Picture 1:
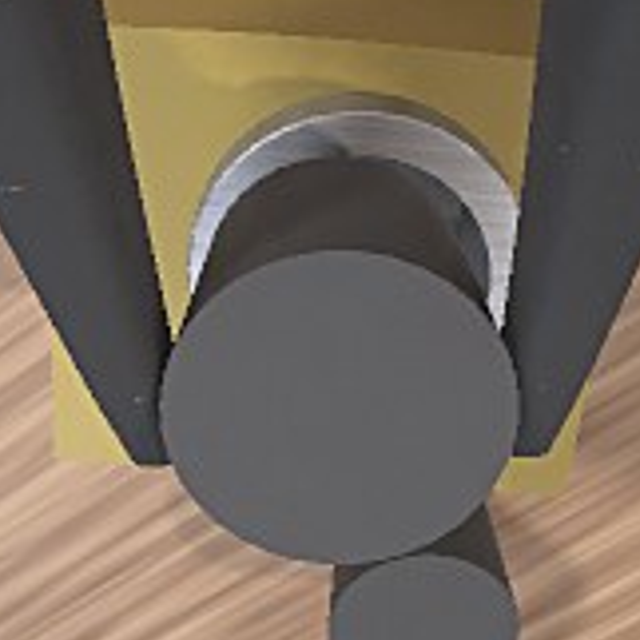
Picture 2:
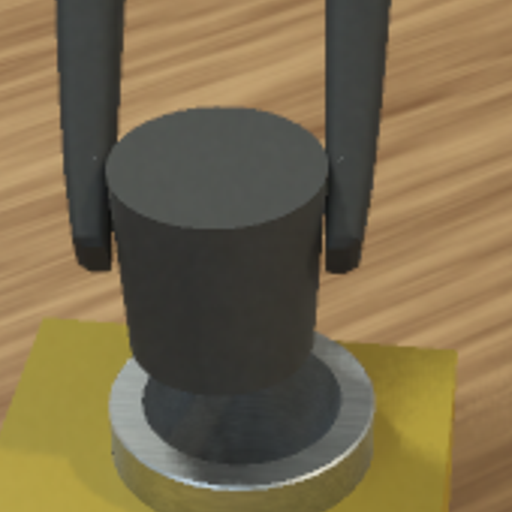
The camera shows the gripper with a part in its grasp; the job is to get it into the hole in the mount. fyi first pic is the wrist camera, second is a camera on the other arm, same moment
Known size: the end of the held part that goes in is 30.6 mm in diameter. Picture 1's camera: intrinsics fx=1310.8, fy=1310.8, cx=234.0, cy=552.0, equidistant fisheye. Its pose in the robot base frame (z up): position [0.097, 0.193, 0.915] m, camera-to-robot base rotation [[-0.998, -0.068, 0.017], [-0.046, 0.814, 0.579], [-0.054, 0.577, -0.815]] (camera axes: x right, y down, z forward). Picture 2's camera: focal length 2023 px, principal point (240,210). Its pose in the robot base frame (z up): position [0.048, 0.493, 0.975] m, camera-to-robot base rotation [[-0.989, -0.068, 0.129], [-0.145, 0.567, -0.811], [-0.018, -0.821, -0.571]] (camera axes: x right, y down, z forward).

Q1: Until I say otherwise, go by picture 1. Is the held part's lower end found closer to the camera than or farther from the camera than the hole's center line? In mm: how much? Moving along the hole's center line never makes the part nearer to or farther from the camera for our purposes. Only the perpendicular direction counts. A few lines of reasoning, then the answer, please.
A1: Picture 1: leading end at (335,278), hole at (360,279)
Picture 2: leading end at (222,336), hole at (241,397)
Let g be the gap along the axis, d the offset away from picture 1's camera, and s the offset to the right in picture 1
s ≈ -2.9 mm
In picture 1 it looks -0.3 mm out along the axis: 0.4 g + 0.92 d + 0.02 s = -0.3
In picture 2 it looks 9.5 mm out along the axis: 0.77 g - 0.64 d - 0.01 s = 9.5
Solving: g = 8.9 mm, d = -4.1 mm
Answer: closer, 4.1 mm
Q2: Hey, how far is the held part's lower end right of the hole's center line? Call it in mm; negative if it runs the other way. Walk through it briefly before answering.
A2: Leading end at (335,278), hole at (360,279)
Gap along the axis ≈ 8.9 mm
Pushed straight in, it lands at (334,248)
Its miss has a component of 24.8 px left
Scale that way ≈ 8.5 px/mm
Offset = 24.8 / 8.5 = 2.9 mm
Answer: -2.9
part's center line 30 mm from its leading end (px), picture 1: (339,408)
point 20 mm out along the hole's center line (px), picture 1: (366,354)
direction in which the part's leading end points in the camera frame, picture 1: [0.05, -0.58, 0.82]
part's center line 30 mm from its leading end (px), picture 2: (217,175)
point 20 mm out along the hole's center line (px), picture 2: (239,295)
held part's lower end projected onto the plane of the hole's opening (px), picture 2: (223,380)
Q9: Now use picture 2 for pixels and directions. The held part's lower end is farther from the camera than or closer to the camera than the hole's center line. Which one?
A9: farther
